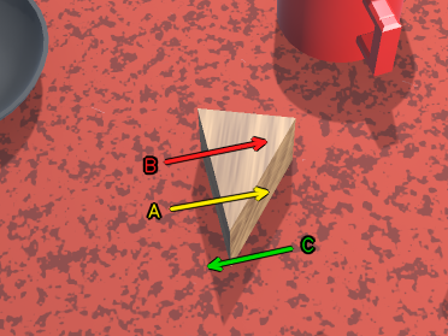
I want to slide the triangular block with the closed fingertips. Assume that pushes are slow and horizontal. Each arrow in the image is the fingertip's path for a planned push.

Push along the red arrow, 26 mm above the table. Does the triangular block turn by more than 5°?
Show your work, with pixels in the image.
The push goes from (166, 162) to (264, 142).
In the image, it goes mostly right.
The center of mass is at (241, 171).
The push's line passes above the center of mass.
Pushing right, above the center of mass, turns it clockwise.
Answer: Yes.
